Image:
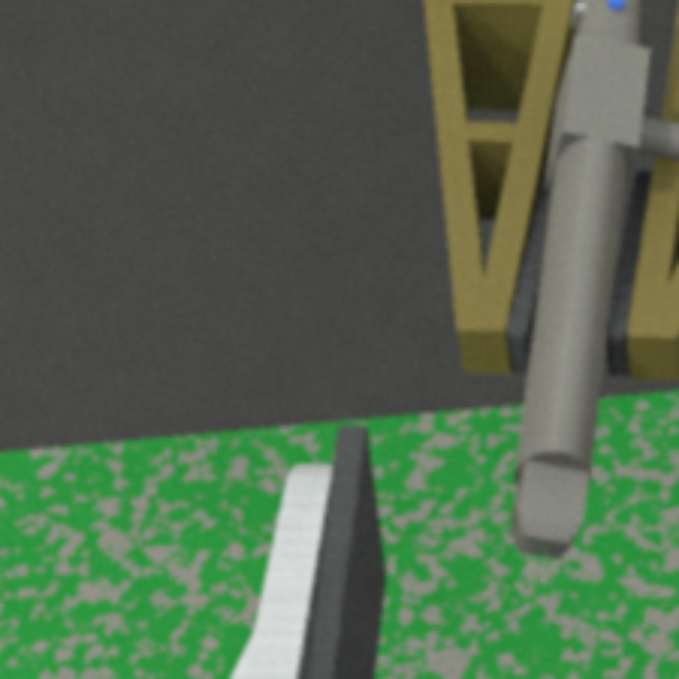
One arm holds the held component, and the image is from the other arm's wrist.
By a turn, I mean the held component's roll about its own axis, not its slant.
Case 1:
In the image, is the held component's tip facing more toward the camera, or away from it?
Toward

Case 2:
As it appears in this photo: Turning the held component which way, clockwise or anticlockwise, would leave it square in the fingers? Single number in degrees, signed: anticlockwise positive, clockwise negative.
16.9

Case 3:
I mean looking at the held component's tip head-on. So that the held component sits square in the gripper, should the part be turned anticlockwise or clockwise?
Anticlockwise
